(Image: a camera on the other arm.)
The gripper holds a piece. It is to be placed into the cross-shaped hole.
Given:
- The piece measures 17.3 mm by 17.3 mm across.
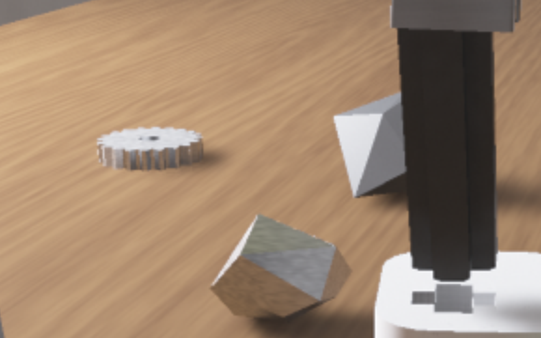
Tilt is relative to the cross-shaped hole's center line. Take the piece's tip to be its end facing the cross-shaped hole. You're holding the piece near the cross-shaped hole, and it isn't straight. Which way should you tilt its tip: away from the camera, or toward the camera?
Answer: toward
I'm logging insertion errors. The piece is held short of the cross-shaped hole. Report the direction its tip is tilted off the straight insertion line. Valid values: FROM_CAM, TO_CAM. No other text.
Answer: FROM_CAM
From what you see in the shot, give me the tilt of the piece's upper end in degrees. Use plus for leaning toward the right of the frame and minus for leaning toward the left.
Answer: -3°
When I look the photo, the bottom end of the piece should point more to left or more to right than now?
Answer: left
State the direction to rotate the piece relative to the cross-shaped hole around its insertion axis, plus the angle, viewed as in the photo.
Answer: counterclockwise, 4°
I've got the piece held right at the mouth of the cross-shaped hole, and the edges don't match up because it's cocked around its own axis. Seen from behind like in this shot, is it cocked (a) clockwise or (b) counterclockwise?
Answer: a
